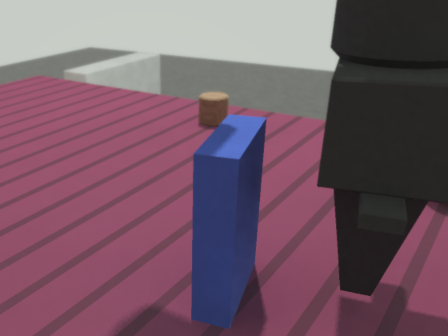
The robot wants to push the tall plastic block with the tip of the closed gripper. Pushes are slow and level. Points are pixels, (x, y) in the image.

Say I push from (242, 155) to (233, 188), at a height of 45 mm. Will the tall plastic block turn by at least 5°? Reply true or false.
false

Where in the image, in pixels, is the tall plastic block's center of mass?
(229, 217)

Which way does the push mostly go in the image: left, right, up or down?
down
